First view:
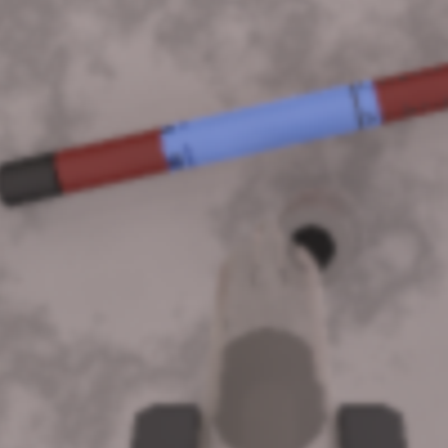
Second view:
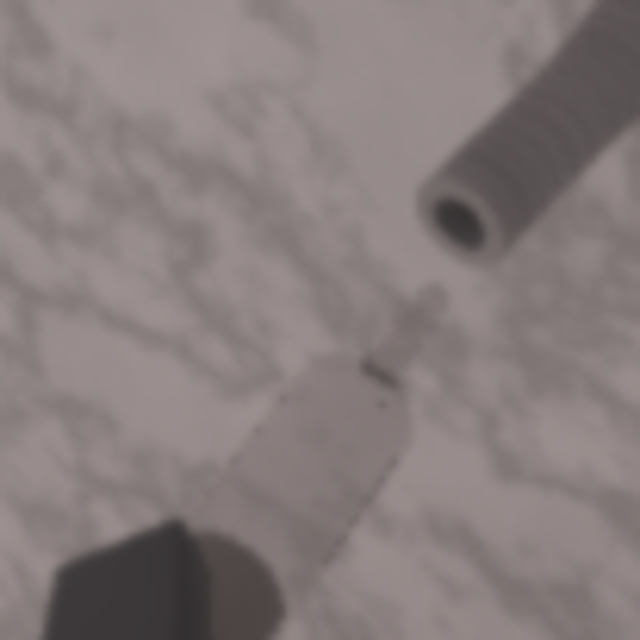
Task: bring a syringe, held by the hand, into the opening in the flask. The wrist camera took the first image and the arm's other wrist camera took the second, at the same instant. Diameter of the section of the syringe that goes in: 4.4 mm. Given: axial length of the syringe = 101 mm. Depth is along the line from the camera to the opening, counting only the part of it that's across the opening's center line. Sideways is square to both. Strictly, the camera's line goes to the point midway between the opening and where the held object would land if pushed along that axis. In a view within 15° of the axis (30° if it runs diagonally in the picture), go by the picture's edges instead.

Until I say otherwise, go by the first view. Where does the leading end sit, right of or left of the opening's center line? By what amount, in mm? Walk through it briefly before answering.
Leading end at (268, 231), opening at (311, 249)
Gap along the axis ≈ 5.5 mm
Pushed straight in, it lands at (271, 230)
Its miss has a component of 40.2 px left
Scale that way ≈ 6.64 px/mm
Offset = 40.2 / 6.64 = 6.1 mm
Answer: 6.1 mm left

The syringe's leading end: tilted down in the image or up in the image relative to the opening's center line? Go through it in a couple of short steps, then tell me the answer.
Leading end at (268, 231)
50 mm back along its center line: (268, 383)
If it were straight, that would be at (238, 251)
The difference has a component of 134.3 px down in the image
At about 9.53 px/mm, that's 134.3 / 9.53 = 14.1 mm
Its tail end leans asin(14.1 / 50) = 16° that way, so its leading end points up in the image
Answer: Up

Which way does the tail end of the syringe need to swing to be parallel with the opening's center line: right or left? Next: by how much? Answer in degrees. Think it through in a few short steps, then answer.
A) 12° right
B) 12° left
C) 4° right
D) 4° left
Leading end at (268, 231)
50 mm back along its center line: (268, 383)
If it were straight, that would be at (238, 251)
The difference has a component of 29.4 px right
At about 9.27 px/mm, that's 29.4 / 9.27 = 3.2 mm
Its tail end leans asin(3.2 / 50) = 4° that way, so its leading end points left
Answer: D

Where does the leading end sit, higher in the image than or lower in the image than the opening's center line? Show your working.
Leading end at (268, 231), opening at (311, 249)
Gap along the axis ≈ 5.5 mm
Pushed straight in, it lands at (271, 230)
Its miss has a component of 19.0 px up in the image
Scale that way ≈ 6.76 px/mm
Offset = 19.0 / 6.76 = 2.8 mm
Answer: Higher
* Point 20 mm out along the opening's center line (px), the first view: (306, 257)
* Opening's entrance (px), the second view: (459, 223)
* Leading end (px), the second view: (435, 296)
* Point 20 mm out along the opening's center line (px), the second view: (350, 332)
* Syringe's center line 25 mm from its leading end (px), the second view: (340, 427)
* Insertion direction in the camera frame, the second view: [0.66, -0.53, 0.53]
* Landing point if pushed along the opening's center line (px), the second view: (463, 267)
